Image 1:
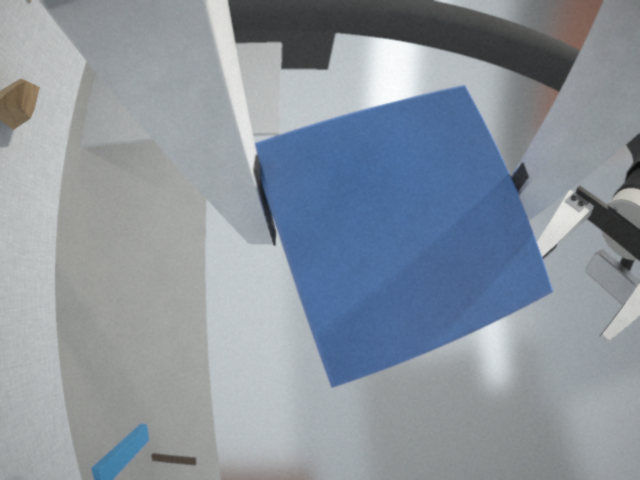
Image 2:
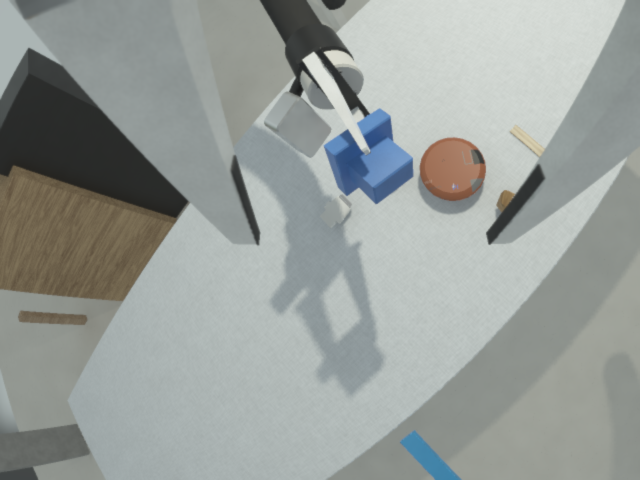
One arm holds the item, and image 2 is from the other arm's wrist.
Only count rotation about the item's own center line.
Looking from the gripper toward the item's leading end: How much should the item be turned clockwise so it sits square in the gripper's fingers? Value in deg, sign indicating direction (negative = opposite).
19

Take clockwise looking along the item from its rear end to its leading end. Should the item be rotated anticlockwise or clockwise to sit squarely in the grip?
clockwise

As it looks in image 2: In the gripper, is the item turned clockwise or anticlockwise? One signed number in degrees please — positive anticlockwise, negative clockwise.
-19
